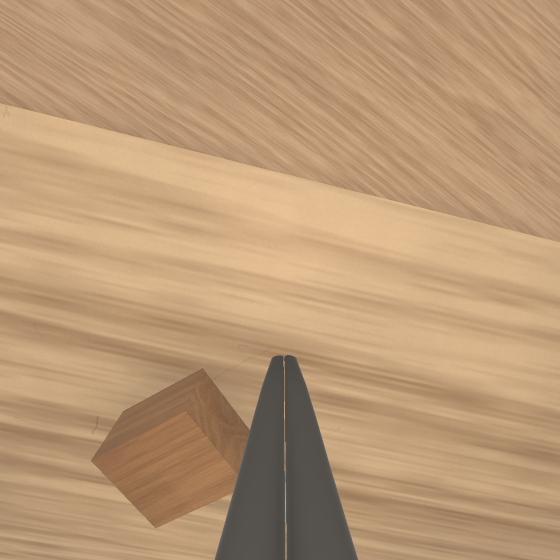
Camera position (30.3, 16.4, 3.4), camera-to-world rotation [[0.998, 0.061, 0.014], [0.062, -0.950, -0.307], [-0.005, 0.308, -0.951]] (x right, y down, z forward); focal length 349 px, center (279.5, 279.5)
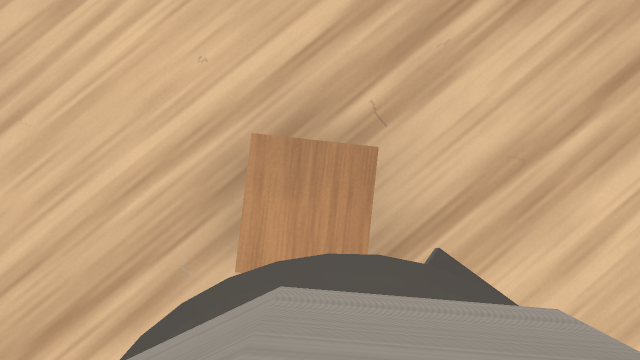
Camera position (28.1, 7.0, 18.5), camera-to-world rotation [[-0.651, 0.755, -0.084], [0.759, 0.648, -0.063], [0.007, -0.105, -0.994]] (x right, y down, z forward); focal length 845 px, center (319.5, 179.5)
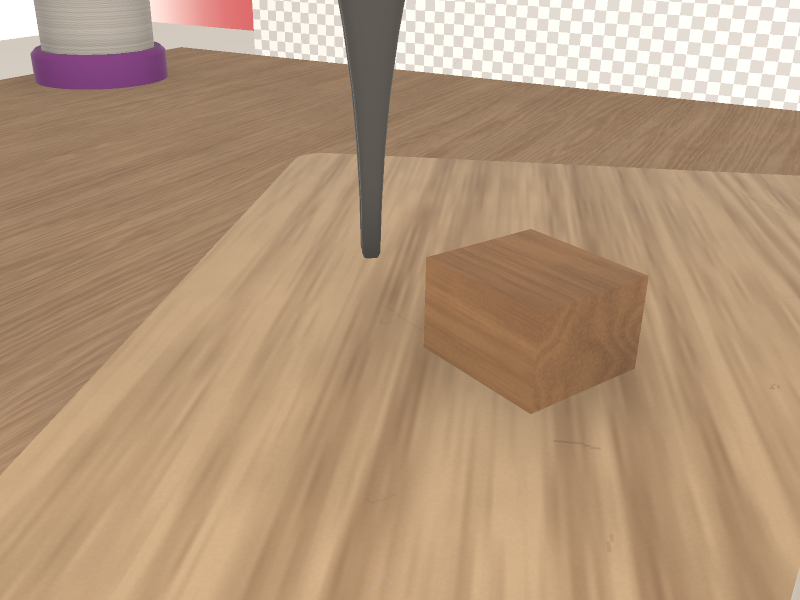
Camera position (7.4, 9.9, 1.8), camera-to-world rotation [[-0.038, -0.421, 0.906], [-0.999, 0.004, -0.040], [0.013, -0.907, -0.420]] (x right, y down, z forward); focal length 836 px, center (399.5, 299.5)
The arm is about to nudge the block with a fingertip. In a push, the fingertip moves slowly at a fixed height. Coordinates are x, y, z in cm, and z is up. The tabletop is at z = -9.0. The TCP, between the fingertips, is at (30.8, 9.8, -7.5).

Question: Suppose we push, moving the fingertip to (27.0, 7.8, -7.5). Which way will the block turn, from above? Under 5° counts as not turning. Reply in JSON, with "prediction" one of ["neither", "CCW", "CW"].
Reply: {"prediction": "CCW"}

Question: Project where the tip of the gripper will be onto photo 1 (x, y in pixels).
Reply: (180, 402)

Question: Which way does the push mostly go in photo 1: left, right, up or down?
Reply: left

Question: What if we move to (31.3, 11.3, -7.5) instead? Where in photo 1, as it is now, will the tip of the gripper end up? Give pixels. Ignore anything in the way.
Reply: (301, 323)

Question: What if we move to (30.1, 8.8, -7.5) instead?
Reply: (262, 384)
